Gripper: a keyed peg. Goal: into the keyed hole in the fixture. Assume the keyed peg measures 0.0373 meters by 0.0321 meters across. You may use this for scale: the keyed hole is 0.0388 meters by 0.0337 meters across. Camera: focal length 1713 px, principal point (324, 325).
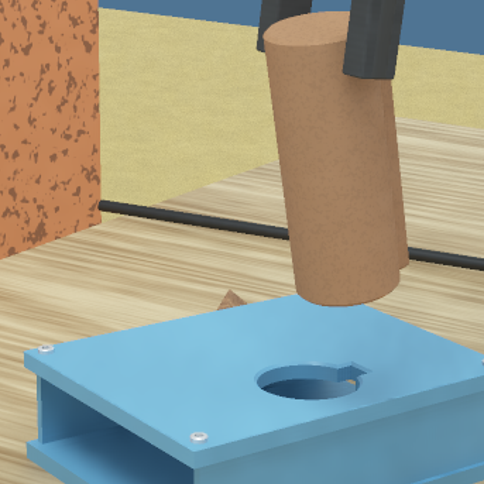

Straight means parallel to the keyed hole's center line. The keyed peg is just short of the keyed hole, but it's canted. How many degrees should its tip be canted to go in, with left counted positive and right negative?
+8°
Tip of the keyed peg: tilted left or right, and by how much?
Right by 8°
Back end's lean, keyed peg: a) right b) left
b
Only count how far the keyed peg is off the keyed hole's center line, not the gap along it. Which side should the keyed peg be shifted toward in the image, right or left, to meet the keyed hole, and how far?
Left, 12 mm
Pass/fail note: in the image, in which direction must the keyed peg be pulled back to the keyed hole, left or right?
Left
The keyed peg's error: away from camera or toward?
Toward the camera.
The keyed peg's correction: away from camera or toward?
Away from the camera.
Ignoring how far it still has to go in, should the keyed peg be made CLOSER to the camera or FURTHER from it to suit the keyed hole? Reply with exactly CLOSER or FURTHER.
FURTHER
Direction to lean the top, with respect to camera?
Away from the camera.
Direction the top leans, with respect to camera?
Toward the camera.
